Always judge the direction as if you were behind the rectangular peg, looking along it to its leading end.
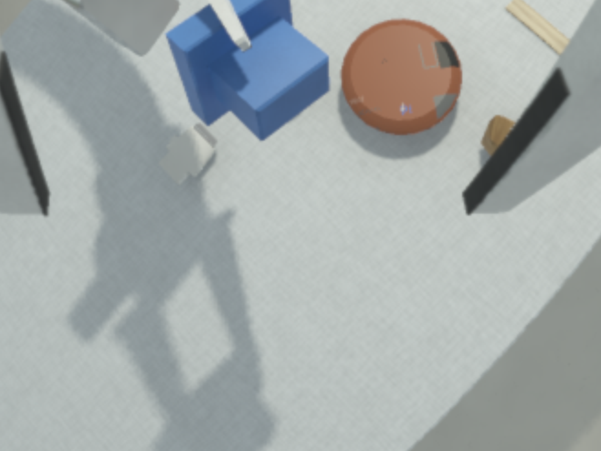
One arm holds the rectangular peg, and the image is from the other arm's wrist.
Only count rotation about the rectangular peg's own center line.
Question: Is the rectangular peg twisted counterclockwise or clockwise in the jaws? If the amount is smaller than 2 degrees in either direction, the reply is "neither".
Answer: counterclockwise
